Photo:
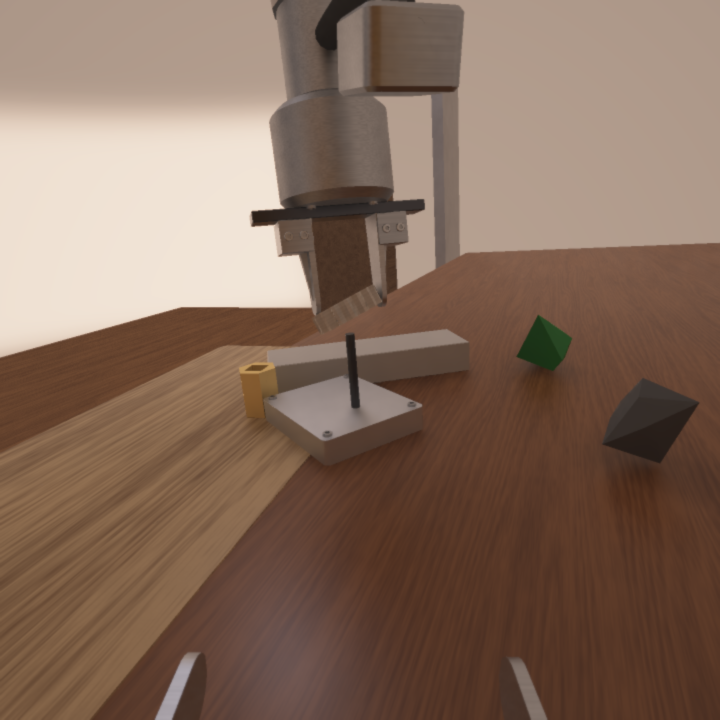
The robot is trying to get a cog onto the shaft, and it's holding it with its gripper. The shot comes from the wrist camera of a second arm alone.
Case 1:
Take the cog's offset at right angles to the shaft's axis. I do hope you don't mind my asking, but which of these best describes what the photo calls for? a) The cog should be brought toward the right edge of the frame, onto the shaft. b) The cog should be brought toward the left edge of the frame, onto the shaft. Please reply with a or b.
b
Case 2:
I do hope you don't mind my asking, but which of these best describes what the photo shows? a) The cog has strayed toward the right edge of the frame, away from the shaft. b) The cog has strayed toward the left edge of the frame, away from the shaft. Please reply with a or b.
a
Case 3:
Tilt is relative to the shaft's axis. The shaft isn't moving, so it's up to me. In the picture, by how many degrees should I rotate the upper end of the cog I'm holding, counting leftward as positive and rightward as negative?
-24°
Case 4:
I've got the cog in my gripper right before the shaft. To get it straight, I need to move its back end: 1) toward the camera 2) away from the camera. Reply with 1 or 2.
1
